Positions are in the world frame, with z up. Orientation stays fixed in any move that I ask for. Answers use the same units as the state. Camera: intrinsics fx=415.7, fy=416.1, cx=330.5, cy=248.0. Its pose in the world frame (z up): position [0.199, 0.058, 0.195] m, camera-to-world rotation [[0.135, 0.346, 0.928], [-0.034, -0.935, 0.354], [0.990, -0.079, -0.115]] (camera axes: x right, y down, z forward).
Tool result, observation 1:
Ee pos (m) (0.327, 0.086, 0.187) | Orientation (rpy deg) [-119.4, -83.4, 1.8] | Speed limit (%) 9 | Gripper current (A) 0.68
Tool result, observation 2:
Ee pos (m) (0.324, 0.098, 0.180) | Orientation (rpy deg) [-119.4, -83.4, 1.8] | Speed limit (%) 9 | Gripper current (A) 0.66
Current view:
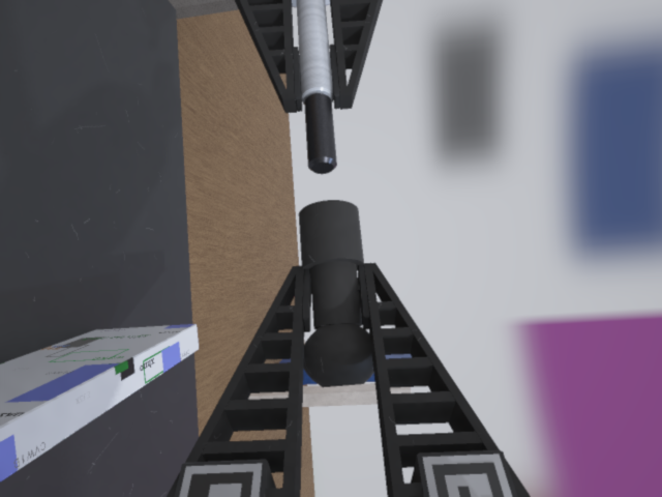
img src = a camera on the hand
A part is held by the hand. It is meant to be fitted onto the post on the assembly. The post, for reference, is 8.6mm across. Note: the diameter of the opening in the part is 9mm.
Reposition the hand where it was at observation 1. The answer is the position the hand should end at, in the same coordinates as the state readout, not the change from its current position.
(0.327, 0.086, 0.187)
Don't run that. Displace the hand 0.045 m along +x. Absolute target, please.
(0.369, 0.098, 0.180)
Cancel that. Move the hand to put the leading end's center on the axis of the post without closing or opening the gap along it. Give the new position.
(0.306, 0.098, 0.181)
